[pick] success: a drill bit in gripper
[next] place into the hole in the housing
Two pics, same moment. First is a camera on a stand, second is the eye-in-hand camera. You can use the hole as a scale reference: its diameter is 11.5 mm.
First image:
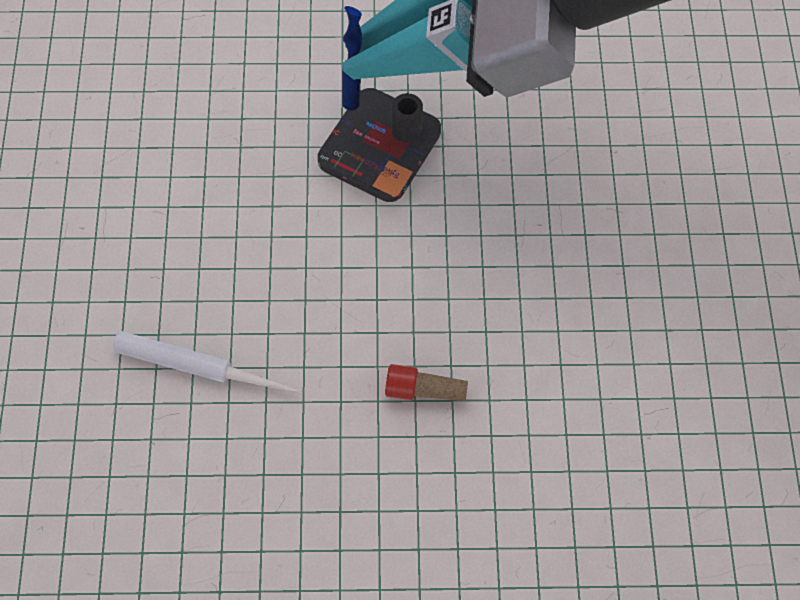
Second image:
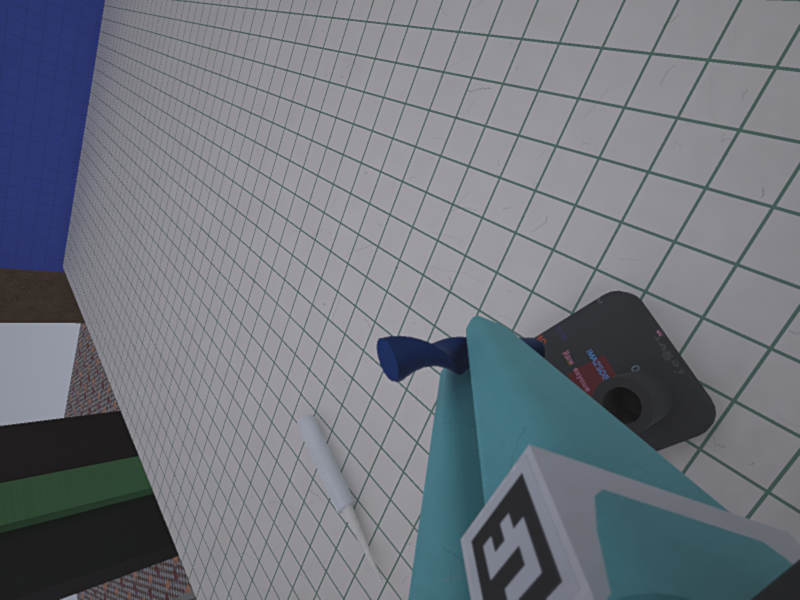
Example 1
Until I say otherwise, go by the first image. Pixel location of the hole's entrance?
(407, 106)
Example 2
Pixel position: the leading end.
(350, 104)
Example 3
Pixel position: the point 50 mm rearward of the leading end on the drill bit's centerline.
(352, 46)
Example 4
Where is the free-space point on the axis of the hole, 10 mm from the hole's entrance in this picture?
(407, 96)
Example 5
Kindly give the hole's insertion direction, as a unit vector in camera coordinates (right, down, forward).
[-0.02, 0.42, 0.91]
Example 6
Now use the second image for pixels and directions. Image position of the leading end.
(531, 352)
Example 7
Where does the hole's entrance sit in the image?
(621, 405)
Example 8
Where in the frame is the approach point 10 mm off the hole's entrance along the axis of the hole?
(611, 410)
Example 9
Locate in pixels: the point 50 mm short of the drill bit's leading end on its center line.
(455, 355)
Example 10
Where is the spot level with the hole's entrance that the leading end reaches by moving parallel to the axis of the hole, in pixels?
(535, 351)
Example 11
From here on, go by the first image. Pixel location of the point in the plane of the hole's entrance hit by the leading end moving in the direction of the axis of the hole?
(351, 107)
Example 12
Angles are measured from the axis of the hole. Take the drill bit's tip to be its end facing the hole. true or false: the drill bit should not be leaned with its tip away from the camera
false
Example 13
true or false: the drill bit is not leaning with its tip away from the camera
true
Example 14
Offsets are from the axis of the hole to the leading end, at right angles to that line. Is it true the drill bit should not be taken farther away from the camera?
No
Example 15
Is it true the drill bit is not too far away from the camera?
Yes
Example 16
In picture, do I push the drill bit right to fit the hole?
Yes
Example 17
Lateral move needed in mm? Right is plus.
32 mm
